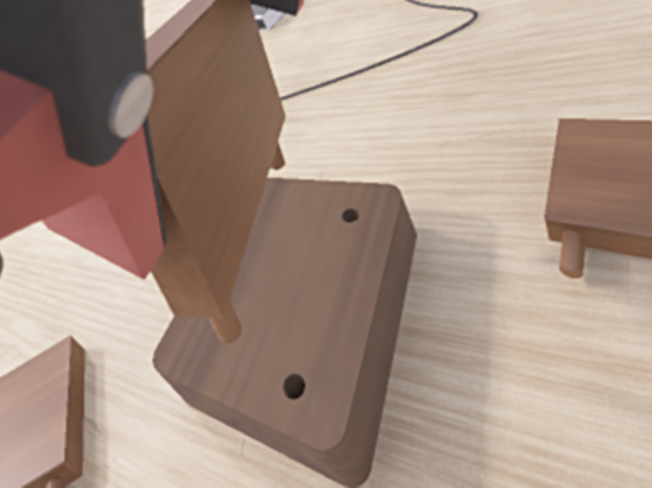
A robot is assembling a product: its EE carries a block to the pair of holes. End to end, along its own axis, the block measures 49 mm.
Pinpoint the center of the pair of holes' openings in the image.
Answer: (326, 289)

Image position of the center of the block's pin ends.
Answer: (259, 233)

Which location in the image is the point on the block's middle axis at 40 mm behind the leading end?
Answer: (195, 66)

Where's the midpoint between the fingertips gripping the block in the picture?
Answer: (205, 89)

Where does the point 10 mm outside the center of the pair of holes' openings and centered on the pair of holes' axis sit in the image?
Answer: (311, 263)

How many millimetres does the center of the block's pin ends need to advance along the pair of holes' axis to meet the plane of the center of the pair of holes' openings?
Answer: 28.4 mm

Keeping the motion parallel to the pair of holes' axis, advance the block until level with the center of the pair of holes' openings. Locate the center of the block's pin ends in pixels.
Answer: (306, 311)

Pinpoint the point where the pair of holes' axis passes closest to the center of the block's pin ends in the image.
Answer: (282, 210)

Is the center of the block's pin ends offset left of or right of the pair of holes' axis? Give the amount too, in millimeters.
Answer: left, 6.8 mm

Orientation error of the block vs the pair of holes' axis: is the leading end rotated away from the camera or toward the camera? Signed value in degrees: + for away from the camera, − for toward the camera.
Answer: -2

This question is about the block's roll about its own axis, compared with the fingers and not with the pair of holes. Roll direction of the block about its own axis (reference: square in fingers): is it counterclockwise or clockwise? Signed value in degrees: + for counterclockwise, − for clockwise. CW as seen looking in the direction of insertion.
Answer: 13

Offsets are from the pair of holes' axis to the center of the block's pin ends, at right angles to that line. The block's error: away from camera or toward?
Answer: Toward the camera.

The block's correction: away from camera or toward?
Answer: Away from the camera.

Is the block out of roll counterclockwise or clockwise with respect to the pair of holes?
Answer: counterclockwise

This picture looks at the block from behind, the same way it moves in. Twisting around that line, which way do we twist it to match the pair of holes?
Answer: Clockwise.
